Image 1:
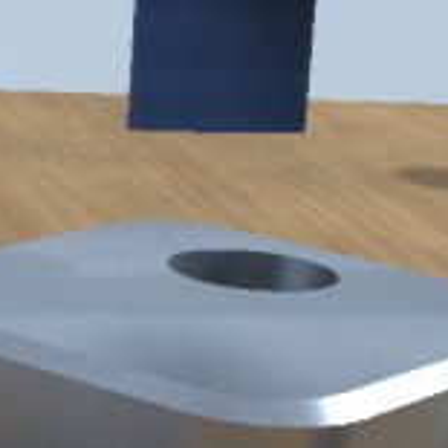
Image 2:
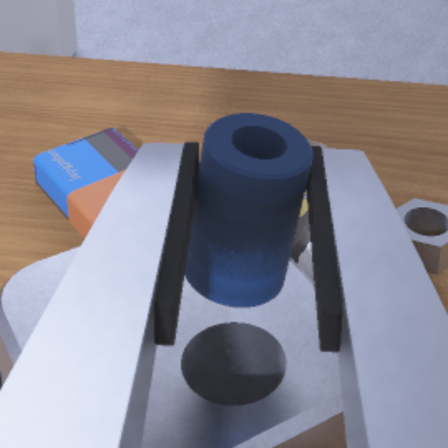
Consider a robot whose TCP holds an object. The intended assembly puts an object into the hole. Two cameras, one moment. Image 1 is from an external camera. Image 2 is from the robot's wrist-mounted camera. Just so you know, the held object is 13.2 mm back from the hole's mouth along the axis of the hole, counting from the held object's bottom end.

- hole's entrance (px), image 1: (252, 269)
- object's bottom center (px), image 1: (215, 131)
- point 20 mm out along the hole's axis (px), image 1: (283, 57)
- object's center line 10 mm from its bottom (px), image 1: (223, 19)
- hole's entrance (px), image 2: (233, 361)
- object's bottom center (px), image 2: (233, 268)
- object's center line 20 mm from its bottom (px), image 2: (254, 164)
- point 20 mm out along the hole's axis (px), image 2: (232, 260)
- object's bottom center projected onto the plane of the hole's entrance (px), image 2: (234, 333)
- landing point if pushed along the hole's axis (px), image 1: (196, 270)

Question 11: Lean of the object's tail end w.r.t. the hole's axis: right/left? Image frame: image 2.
right

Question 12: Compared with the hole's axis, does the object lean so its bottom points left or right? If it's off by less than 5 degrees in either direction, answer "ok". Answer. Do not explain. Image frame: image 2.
left

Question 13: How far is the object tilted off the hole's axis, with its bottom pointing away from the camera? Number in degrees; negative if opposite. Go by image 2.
1

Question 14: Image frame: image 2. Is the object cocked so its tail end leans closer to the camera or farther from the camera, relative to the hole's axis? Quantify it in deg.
closer, 1 degree

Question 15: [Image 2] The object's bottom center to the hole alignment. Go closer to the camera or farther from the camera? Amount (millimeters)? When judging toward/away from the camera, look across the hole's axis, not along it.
closer, 6 mm

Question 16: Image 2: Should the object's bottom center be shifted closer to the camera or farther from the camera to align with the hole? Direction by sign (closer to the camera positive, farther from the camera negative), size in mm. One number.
6
